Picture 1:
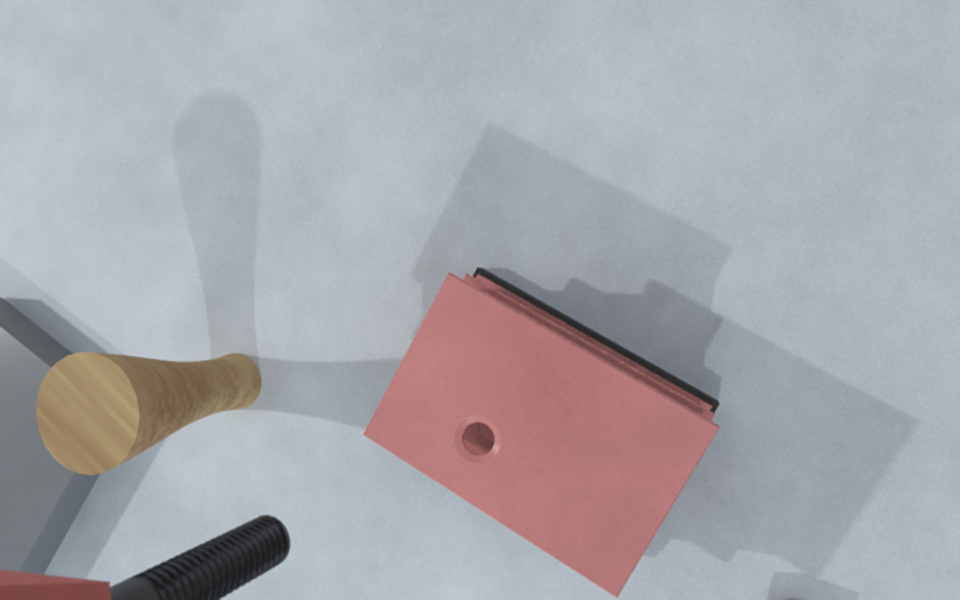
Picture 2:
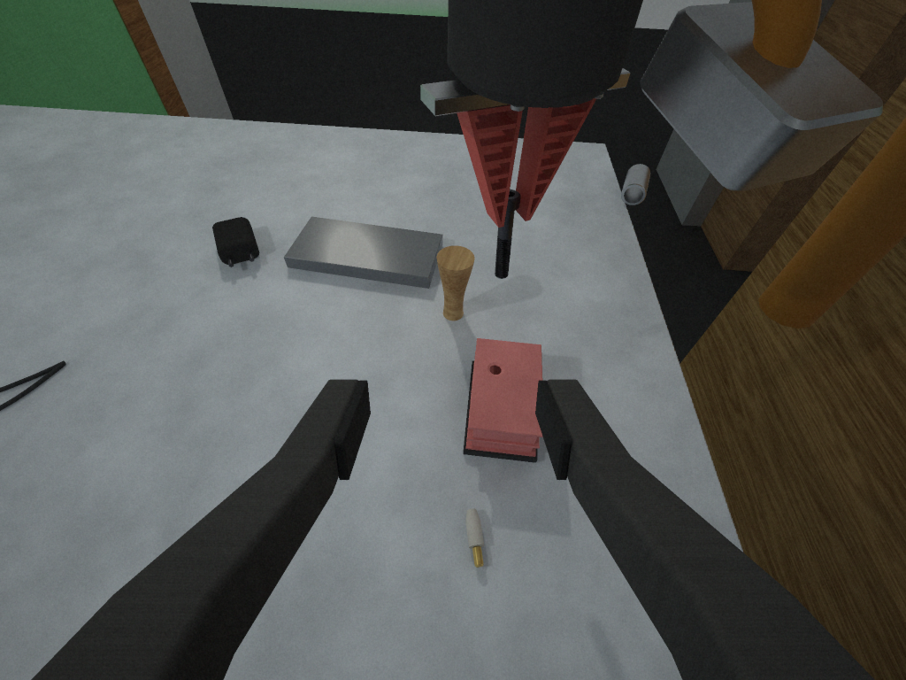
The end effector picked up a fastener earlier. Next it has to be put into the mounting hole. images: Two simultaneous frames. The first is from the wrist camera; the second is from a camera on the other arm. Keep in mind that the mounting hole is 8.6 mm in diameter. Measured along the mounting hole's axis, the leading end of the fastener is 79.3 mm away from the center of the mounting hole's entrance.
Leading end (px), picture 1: (269, 540)
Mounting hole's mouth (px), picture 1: (477, 439)
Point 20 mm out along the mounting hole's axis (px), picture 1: (455, 457)
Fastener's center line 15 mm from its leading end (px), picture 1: (200, 576)
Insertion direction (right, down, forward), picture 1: [0.24, -0.01, 0.97]
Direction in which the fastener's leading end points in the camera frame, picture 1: [0.35, -0.02, 0.94]
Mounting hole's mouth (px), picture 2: (495, 369)
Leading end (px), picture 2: (501, 274)
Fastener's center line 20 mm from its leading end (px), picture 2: (503, 245)
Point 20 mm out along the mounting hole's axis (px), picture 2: (499, 352)
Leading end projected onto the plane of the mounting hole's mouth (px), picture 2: (488, 356)
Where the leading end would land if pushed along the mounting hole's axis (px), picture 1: (431, 437)

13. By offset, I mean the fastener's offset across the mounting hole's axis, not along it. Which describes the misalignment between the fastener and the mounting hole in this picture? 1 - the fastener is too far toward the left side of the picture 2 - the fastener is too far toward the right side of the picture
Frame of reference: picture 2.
1

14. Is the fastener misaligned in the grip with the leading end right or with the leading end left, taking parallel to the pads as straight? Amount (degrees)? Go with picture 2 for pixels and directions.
0 degrees

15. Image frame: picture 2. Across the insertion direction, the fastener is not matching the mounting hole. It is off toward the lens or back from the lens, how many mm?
Back from the lens, 10 mm.

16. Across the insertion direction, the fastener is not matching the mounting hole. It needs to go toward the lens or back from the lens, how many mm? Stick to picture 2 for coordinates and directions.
Toward the lens, 10 mm.

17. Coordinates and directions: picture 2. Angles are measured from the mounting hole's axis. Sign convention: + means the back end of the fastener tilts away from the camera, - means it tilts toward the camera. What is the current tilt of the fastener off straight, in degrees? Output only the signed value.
+5

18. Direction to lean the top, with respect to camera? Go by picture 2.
Toward the camera.
